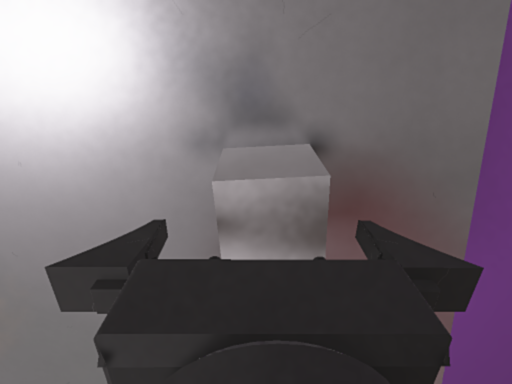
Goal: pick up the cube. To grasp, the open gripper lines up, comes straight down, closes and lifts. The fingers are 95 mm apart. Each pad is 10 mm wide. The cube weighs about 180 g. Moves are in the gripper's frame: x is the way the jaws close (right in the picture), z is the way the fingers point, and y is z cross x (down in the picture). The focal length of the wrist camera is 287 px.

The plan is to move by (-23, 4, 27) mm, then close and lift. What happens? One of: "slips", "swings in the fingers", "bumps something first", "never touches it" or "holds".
bumps something first
